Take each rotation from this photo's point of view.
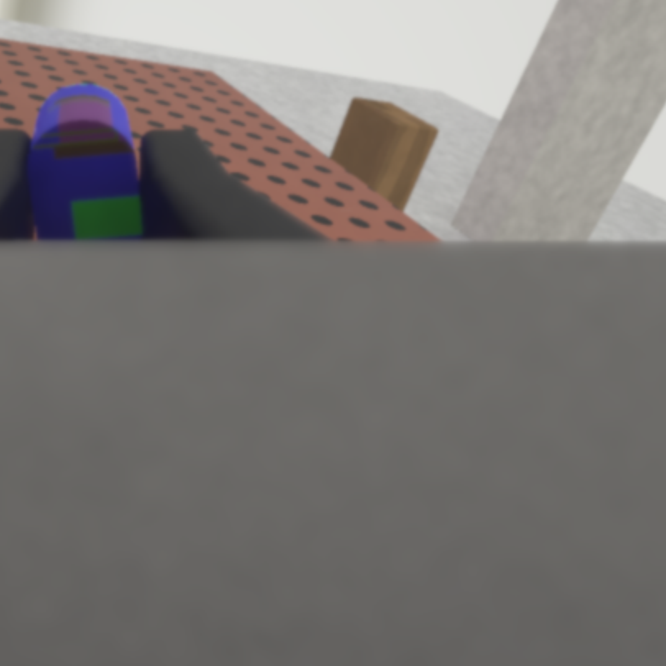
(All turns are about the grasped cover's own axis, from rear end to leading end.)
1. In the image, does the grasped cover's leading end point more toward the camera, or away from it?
away
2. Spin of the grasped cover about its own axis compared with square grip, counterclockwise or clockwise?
counterclockwise
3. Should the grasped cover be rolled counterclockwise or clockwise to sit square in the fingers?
clockwise
